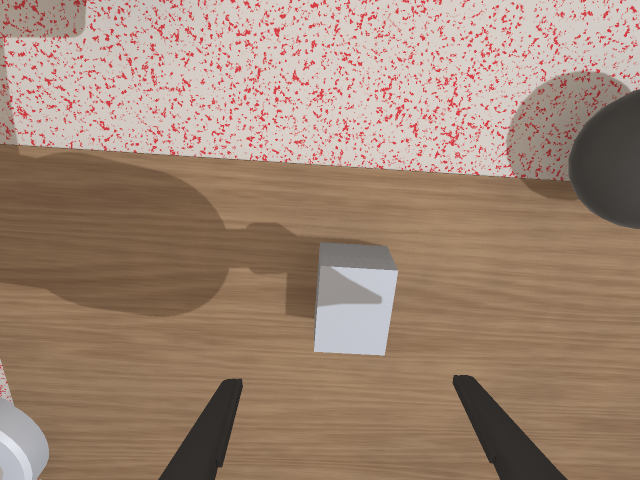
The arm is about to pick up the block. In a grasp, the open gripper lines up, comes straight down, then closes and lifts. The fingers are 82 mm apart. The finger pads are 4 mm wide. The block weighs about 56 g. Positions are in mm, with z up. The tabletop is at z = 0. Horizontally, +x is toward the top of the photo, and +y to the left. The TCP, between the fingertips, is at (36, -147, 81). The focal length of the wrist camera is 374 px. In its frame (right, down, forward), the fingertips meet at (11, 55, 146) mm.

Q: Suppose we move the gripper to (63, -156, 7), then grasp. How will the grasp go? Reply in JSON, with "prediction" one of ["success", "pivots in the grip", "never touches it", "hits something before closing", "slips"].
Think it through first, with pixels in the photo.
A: Open fingertips: (280, 246) and (430, 244)
Their height above the table: 7 mm
Way in: clear.
The fingers overlap it by 24 mm from their tips.
They meet a corner or a slope.
That's too steep for friction to hold.
Answer: {"prediction": "slips"}
